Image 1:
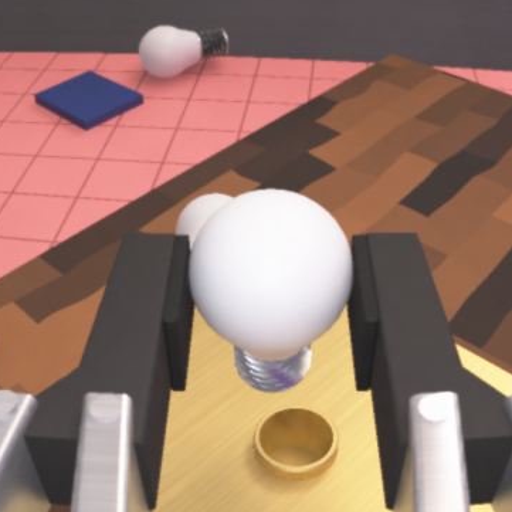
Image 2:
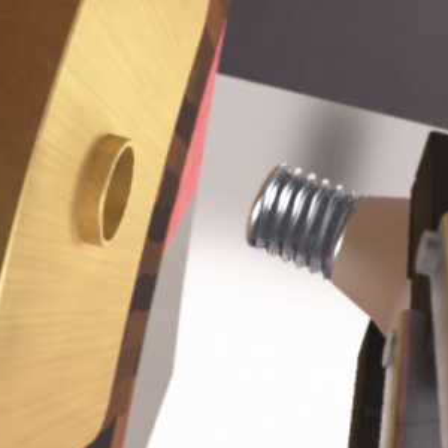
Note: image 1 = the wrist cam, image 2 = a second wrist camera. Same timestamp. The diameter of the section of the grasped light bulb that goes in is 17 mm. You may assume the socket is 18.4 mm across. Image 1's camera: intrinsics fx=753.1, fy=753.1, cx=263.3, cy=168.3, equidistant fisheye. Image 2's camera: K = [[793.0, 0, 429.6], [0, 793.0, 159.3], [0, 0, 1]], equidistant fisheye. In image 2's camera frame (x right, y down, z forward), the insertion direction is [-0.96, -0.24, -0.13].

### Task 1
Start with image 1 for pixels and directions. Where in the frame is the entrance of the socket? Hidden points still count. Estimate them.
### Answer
[296, 436]

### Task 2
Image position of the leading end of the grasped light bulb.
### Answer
[272, 360]

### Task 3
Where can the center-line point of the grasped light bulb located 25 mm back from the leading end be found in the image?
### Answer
[271, 302]

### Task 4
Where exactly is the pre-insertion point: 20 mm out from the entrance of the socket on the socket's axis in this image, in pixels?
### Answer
[298, 384]

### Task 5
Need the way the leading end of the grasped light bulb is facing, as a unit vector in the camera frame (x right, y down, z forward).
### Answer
[0.02, 0.66, 0.75]

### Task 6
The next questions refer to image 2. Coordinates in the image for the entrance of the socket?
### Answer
[118, 193]

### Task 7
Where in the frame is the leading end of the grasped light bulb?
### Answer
[265, 204]

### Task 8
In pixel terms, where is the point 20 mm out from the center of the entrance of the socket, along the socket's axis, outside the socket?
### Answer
[219, 219]

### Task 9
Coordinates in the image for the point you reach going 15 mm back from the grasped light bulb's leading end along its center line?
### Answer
[340, 236]

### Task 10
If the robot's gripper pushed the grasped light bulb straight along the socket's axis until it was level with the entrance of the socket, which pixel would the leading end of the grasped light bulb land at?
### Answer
[120, 167]

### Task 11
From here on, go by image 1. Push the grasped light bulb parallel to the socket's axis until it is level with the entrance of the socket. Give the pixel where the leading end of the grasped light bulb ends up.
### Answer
[272, 436]

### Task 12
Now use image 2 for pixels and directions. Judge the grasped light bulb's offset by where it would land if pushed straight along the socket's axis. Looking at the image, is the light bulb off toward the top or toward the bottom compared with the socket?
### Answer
It's off toward the top of the image.

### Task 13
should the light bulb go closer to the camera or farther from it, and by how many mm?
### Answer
farther from the camera, 3.6 mm

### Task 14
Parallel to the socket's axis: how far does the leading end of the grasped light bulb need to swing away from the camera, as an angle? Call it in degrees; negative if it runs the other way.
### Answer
-13

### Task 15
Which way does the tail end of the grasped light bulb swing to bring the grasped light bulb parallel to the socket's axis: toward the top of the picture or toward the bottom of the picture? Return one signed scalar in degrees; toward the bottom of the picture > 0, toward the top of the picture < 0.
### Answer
-9

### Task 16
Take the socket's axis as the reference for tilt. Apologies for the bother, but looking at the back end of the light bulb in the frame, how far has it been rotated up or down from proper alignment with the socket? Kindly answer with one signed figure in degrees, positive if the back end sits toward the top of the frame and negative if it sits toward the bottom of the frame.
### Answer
-9°
